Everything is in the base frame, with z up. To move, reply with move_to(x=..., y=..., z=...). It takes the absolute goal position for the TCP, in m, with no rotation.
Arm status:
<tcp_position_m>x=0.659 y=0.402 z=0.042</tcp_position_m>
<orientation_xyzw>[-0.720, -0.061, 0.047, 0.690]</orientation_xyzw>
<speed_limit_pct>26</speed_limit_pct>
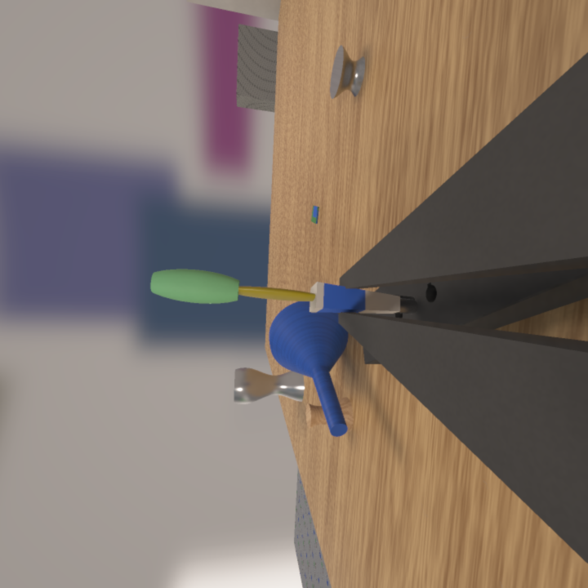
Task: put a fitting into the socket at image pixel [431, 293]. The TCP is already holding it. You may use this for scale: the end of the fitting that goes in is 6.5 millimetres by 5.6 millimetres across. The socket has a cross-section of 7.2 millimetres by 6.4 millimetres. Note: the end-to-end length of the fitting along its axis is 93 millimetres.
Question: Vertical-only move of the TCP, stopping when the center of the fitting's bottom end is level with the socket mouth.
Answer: move_to(x=0.659, y=0.402, z=0.041)
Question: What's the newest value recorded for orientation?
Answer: [-0.720, -0.061, 0.047, 0.690]
